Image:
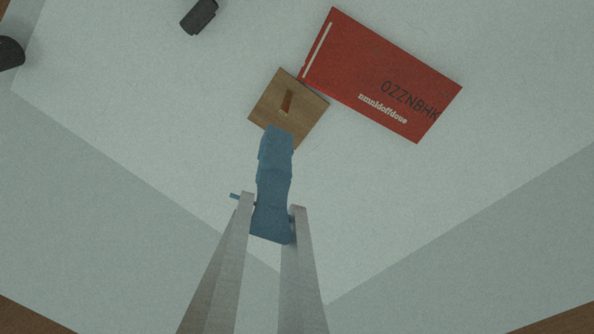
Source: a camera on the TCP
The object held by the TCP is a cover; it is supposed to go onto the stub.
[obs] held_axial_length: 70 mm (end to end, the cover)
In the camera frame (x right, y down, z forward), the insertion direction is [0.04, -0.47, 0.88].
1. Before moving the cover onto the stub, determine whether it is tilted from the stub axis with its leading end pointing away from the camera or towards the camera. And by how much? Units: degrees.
towards, 1°
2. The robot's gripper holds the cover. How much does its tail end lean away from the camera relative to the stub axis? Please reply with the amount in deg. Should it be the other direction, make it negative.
1
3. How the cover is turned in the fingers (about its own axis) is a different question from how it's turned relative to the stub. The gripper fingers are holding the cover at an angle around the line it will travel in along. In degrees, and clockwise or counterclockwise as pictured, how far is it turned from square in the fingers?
6 degrees, clockwise
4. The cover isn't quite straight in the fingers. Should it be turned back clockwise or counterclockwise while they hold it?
It should be turned back counterclockwise, 6 degrees.
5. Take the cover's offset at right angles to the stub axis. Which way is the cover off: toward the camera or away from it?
Away from the camera, 4 mm.
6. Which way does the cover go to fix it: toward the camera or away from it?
Toward the camera, 4 mm.
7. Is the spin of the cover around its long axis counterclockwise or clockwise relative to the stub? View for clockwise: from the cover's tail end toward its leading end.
counterclockwise
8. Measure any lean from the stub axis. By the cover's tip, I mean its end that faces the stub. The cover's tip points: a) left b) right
a
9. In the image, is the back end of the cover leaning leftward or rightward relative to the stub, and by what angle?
Rightward, 5°
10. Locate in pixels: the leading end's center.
(276, 137)
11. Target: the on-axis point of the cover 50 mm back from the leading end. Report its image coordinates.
(272, 195)
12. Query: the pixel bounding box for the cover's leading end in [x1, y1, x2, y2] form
[260, 123, 293, 151]
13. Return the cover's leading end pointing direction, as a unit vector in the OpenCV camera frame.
[-0.03, -0.52, 0.86]
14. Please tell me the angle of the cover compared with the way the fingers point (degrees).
0°
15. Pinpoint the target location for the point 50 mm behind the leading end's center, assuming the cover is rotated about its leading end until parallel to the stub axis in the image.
(261, 189)
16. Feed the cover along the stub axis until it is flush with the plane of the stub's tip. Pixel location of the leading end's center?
(282, 120)
